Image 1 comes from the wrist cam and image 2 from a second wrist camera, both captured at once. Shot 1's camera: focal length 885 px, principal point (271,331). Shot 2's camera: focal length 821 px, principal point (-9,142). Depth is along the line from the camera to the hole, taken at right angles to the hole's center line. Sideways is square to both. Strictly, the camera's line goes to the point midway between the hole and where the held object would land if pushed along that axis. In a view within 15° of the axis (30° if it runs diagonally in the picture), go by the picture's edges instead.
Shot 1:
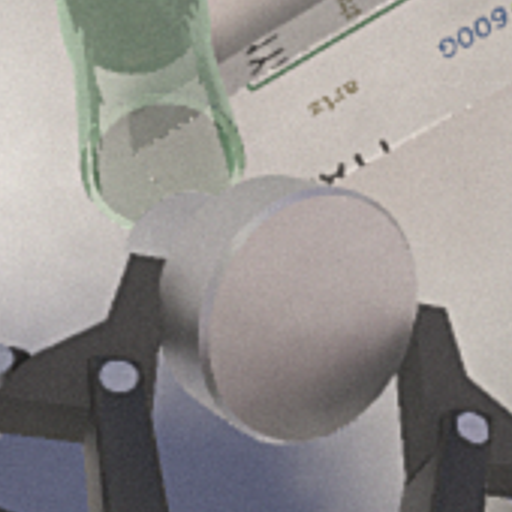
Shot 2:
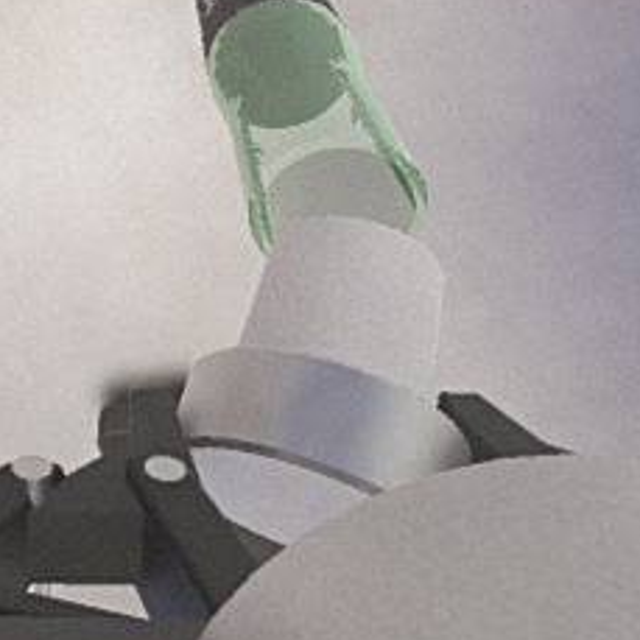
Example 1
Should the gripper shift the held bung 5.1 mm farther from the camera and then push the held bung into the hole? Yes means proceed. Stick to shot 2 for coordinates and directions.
No. Tilt the held bung's back end 26° right and 18° closer to the camera, pivoting on its tip. Then make that move, and push it straight in.

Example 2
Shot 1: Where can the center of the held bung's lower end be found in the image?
(187,263)

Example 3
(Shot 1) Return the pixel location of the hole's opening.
(164,168)

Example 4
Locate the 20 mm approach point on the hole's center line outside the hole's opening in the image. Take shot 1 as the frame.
(176,230)

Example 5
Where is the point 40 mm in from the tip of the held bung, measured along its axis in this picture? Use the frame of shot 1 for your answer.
(320,322)

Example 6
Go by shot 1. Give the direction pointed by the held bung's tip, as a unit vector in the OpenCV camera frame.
[-0.53, -0.27, 0.80]

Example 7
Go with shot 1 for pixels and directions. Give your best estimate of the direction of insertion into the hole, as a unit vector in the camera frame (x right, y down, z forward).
[-0.19, -0.67, 0.72]

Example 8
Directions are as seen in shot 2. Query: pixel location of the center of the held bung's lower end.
(354,263)

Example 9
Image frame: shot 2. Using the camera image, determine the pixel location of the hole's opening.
(336,213)

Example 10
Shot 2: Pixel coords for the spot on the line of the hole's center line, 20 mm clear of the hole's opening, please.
(361,276)

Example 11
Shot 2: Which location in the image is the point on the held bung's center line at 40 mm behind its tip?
(299,513)

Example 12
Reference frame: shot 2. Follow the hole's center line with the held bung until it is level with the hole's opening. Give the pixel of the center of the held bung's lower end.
(326,191)

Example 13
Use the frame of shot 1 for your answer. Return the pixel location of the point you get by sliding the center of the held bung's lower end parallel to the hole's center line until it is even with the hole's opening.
(172,189)

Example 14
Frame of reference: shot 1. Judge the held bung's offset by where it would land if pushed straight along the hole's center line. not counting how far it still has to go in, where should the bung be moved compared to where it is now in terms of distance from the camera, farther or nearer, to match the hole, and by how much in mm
nearer, 5.0 mm

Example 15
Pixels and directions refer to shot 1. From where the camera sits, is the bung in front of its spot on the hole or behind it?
behind
